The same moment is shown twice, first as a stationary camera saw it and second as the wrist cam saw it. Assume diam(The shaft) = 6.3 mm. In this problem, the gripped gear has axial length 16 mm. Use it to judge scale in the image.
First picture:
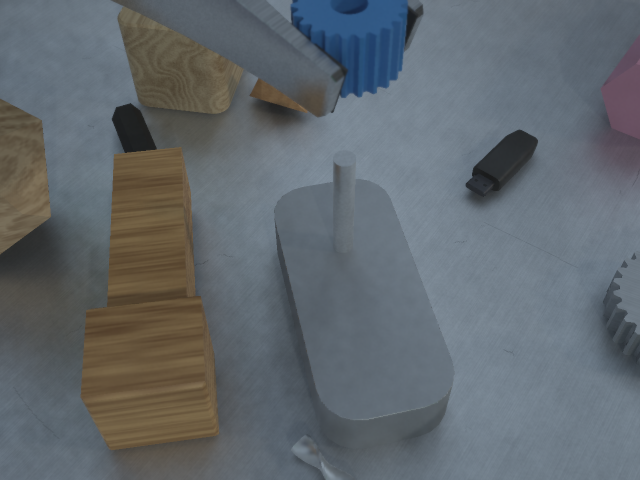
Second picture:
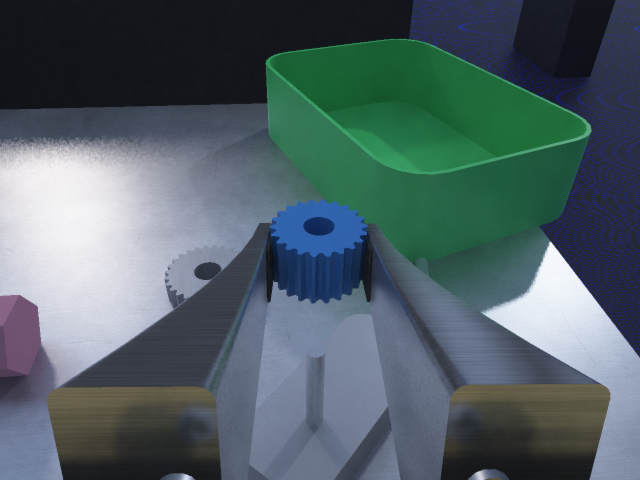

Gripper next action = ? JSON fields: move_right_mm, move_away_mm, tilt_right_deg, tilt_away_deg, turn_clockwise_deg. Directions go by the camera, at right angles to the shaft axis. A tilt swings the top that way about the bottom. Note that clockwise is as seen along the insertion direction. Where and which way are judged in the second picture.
{"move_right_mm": -0.2, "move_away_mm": -0.6, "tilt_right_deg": 0, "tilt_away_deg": 0, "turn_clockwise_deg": 0}
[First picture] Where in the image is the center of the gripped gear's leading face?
[348, 62]
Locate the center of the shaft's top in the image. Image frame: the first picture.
[344, 158]
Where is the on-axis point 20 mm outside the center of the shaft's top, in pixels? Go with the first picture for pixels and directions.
[345, 101]
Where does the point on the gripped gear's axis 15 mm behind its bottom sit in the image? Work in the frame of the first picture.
[349, 7]
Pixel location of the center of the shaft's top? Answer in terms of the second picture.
[315, 349]
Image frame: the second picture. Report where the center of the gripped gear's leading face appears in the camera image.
[318, 271]
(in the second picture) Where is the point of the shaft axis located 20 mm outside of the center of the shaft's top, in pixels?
[316, 304]
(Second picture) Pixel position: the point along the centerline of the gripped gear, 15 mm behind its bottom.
[318, 228]
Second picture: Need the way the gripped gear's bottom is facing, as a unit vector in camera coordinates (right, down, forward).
[-0.02, 0.80, 0.60]
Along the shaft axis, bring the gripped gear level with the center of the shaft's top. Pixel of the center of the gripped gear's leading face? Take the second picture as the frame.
[316, 348]
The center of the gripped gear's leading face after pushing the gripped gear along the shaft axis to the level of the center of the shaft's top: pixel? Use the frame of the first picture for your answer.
[345, 159]
